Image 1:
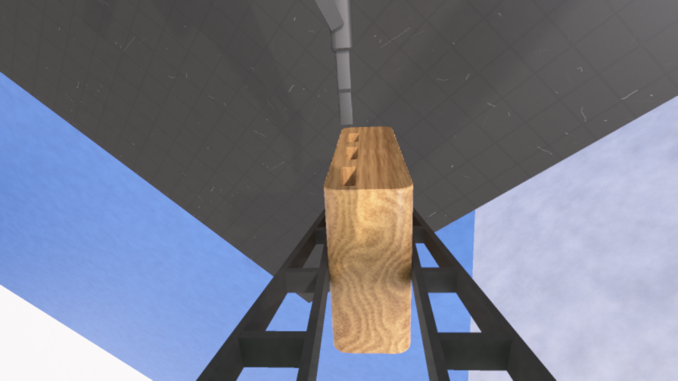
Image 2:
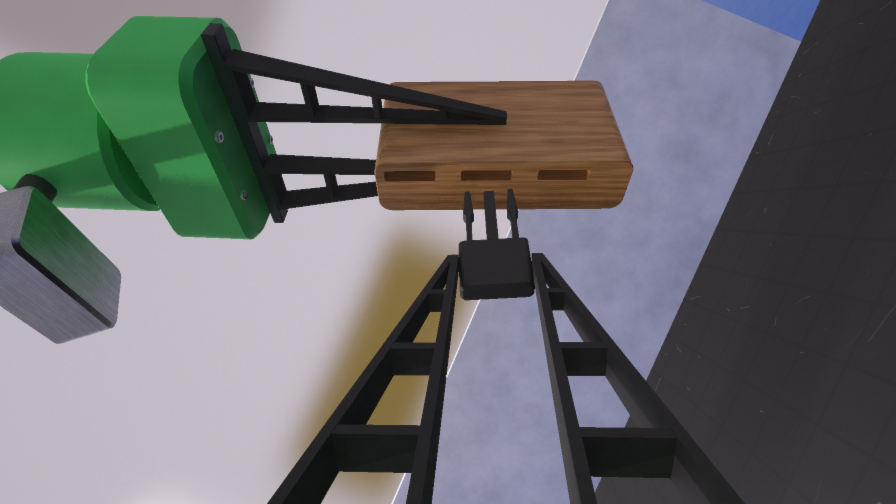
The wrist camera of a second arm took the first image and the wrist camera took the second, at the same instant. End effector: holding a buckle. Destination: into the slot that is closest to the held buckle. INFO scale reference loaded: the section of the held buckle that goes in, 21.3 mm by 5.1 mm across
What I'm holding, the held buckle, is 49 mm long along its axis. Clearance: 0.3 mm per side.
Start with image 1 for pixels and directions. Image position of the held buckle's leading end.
x=346, y=120
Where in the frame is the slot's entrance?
x=351, y=152
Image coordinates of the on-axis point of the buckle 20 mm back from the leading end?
x=343, y=70
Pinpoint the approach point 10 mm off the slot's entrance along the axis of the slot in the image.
x=350, y=129
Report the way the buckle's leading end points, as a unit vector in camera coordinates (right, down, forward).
[0.06, 0.95, 0.31]
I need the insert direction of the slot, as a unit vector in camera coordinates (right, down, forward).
[0.04, 0.95, 0.31]
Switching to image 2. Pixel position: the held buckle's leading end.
x=488, y=194
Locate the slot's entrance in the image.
x=486, y=175
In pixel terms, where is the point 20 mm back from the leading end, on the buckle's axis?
x=491, y=230
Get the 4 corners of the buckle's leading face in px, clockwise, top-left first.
x=464, y=191, x=512, y=188, x=512, y=197, x=465, y=201
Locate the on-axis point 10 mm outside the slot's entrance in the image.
x=488, y=191
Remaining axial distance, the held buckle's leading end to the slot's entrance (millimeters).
13.6 mm
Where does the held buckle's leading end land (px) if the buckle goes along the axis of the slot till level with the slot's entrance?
x=486, y=172
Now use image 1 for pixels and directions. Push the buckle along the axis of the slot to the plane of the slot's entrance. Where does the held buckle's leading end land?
x=347, y=152
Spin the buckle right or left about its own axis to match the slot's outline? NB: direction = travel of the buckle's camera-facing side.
Left
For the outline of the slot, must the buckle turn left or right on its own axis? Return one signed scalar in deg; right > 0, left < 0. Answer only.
-4
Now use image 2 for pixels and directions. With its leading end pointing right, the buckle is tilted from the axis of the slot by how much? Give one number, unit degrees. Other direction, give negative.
0
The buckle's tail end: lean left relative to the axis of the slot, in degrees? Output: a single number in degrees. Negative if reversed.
0
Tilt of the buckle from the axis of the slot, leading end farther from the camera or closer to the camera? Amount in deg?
1° farther
